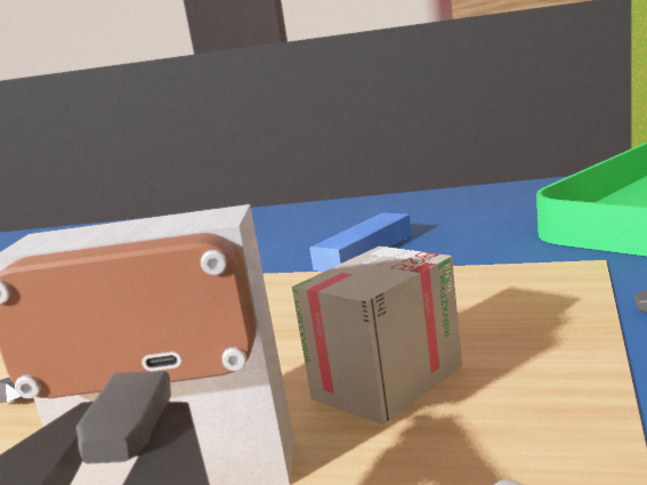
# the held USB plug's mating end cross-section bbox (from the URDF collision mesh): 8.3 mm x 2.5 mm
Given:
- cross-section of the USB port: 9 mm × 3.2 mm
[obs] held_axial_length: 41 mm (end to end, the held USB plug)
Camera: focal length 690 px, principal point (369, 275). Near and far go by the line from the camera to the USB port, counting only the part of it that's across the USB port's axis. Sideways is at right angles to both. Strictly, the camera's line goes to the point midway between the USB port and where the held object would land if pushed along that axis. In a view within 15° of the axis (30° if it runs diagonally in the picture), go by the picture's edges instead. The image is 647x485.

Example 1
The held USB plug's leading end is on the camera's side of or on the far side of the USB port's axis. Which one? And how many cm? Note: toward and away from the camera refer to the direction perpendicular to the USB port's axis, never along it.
Camera's side, 0.1 cm
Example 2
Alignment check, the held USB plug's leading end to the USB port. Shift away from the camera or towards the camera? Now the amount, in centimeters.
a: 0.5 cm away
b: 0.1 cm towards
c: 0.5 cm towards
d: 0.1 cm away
d
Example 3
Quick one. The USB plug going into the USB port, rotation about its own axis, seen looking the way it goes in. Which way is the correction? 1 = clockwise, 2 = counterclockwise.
2
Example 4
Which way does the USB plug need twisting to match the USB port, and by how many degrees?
Counterclockwise, 7°
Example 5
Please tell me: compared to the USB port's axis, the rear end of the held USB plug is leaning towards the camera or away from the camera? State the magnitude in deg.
Towards, 6°
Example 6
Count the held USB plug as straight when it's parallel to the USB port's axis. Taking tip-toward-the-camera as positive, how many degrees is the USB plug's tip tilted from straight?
-6 degrees
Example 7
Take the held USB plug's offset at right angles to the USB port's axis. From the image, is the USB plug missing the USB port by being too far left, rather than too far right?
Yes
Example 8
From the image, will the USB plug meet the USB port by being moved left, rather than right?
No
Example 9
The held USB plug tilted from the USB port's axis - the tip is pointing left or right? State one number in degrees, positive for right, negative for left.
0
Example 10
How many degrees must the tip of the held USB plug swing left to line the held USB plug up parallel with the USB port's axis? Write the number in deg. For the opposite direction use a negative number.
0
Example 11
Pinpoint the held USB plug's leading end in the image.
(147, 375)
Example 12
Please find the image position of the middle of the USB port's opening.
(161, 361)
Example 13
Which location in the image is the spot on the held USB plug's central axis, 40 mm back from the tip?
(105, 449)
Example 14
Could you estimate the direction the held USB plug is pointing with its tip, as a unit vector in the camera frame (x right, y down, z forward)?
[-0.10, -0.24, 0.97]
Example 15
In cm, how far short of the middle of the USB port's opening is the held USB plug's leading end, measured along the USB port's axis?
1.2 cm
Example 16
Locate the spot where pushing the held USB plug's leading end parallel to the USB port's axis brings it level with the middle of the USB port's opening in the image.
(159, 355)
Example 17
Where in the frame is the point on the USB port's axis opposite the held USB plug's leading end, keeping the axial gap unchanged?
(150, 382)
